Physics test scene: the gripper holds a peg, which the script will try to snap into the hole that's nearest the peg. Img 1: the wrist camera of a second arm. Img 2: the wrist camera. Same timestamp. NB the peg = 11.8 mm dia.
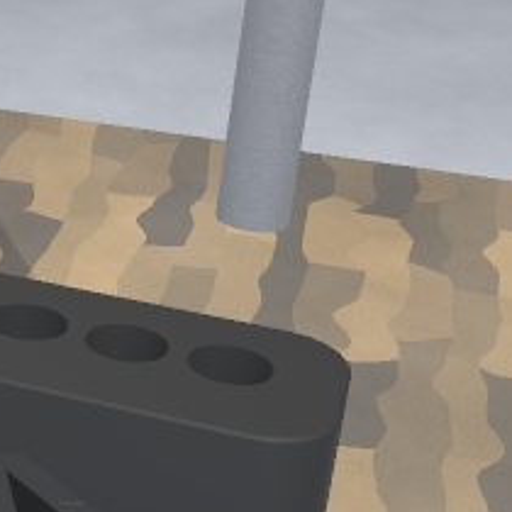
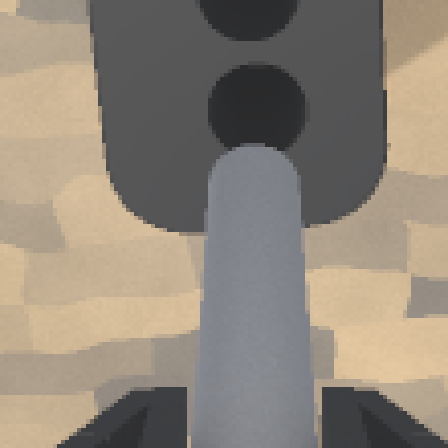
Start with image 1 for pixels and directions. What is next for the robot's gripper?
It's lined up and straight, so guide it straight in.
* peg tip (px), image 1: (251, 218)
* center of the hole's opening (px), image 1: (230, 364)
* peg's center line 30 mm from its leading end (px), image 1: (279, 39)
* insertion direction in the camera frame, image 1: [-0.05, 0.92, 0.39]
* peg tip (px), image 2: (254, 186)
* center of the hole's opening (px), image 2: (257, 111)
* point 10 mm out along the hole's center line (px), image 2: (257, 136)
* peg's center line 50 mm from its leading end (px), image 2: (254, 391)
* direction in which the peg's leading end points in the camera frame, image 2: [0.00, -0.40, 0.91]
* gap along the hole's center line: 26.9 mm
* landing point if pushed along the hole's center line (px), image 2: (254, 111)
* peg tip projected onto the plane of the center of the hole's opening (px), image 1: (229, 365)
